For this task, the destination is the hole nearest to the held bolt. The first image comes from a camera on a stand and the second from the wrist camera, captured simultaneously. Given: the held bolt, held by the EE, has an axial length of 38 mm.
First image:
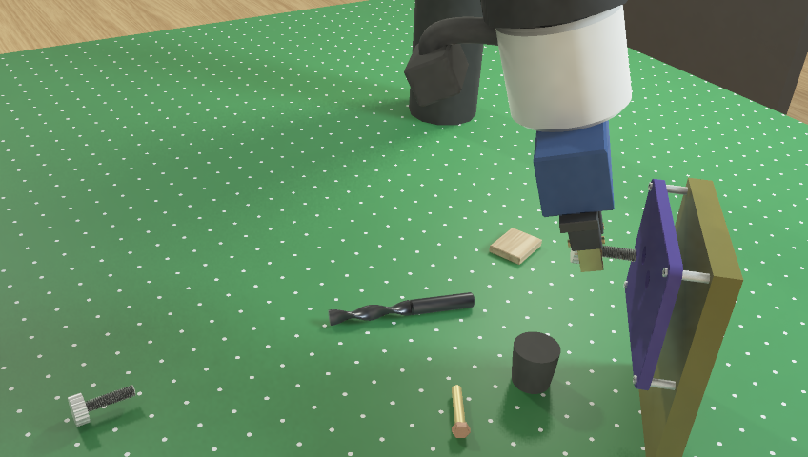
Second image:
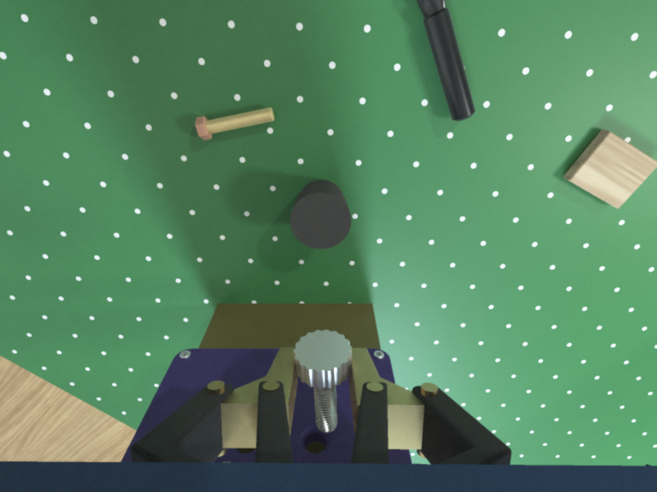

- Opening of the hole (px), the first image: (643, 255)
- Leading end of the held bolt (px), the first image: (635, 255)
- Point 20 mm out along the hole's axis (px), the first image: (610, 250)
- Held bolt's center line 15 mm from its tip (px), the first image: (610, 252)
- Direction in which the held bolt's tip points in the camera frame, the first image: [0.99, 0.13, -0.08]
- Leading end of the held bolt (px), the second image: (326, 423)
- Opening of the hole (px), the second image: (315, 440)
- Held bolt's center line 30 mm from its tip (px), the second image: (323, 366)
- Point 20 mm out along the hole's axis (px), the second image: (314, 403)
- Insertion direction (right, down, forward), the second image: [0.00, 0.89, 0.46]
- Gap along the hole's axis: 3.9 mm
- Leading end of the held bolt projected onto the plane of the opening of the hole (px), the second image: (326, 430)
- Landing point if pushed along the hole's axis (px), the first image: (642, 256)

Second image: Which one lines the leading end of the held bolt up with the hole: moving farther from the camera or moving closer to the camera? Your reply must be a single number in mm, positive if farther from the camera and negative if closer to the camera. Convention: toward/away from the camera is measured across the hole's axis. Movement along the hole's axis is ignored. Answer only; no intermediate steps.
-3.8

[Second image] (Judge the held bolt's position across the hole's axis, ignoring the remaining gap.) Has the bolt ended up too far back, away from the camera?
Yes

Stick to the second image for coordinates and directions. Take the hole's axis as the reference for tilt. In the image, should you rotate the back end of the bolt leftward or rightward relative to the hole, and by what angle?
Rightward, 2°

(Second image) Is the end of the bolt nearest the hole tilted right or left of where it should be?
right

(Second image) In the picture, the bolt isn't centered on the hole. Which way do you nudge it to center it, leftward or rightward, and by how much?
Leftward, 4.4 mm

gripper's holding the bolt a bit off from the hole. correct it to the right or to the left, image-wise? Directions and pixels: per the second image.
to the left
